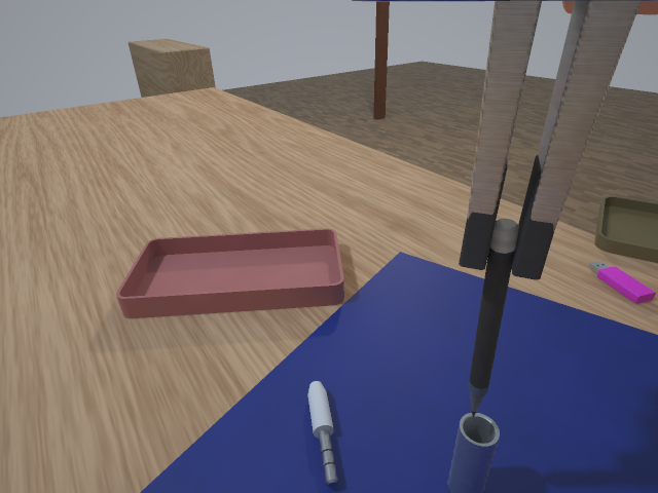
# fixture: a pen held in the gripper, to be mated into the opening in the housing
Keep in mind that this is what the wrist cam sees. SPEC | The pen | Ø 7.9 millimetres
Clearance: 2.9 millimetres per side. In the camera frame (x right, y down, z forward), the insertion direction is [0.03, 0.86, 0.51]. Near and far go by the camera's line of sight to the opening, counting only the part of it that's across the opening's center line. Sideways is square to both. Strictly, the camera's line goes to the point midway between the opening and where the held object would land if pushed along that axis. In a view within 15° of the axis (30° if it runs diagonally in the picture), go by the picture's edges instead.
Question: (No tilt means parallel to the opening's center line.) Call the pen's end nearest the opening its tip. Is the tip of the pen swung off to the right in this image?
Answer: Yes.

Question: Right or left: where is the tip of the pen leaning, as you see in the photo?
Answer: right

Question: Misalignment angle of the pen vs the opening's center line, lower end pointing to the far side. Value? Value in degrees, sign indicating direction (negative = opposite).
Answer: +3

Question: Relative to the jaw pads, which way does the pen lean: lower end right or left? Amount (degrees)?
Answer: Right, 3 degrees

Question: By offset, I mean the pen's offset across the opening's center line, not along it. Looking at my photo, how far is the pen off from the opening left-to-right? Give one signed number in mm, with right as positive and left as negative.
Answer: -4 mm
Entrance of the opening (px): [479, 428]
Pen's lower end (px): [473, 416]
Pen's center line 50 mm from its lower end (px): [487, 333]
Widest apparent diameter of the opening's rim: 34 px
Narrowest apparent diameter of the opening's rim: 25 px
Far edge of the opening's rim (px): [481, 416]
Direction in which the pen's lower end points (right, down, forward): [0.08, 0.84, 0.54]
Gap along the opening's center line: 7 mm
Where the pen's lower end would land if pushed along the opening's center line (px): [470, 426]
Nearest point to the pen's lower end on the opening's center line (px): [481, 418]
